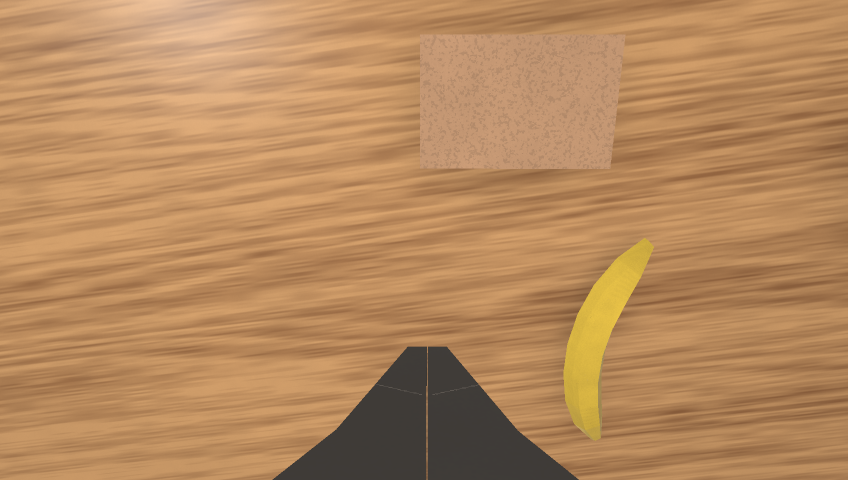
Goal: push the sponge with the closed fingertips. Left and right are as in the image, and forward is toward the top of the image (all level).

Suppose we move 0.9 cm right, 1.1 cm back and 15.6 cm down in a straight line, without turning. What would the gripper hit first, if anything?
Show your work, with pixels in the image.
Path of the gripper's tip: (427, 375) to (442, 239)
Height above the table: 19.4 cm to 3.9 cm
Nothing is in the way.
Answer: Nothing
